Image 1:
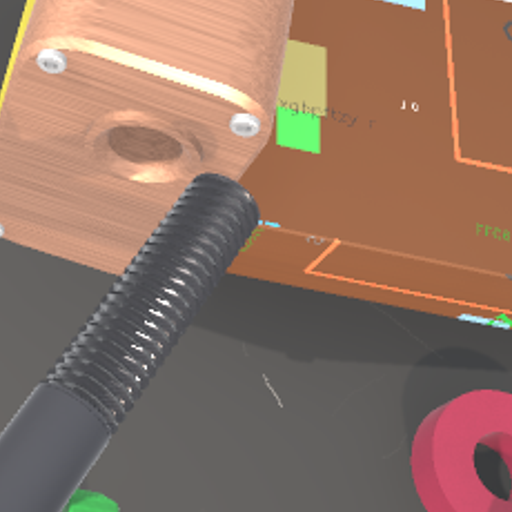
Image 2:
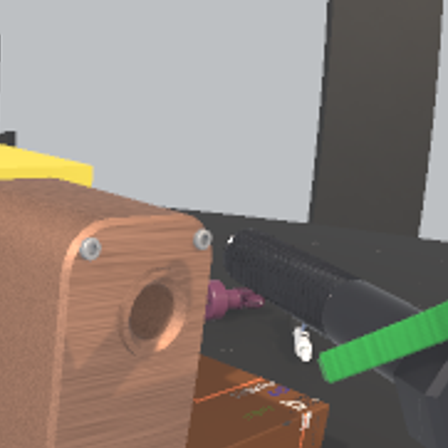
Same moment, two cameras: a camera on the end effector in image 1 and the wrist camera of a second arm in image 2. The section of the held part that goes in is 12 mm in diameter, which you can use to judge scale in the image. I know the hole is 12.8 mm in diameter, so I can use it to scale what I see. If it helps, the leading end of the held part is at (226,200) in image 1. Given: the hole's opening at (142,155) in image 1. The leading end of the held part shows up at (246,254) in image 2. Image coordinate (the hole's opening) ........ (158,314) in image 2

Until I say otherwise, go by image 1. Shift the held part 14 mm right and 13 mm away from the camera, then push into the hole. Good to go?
No. That move goes the wrong way. Swing the held part's rear end 20° right and 5° away from the camera, pivoting on its leading end. Move the held part 14 mm left and 13 mm away from the camera. Then slide it straight in.
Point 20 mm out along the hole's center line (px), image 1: (116,259)
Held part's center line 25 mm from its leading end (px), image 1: (137,323)
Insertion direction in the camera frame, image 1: [0.24, -0.84, 0.49]
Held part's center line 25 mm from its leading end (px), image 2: (305,287)
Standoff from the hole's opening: 13 mm
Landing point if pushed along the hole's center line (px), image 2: (204,241)
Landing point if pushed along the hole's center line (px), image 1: (239,130)
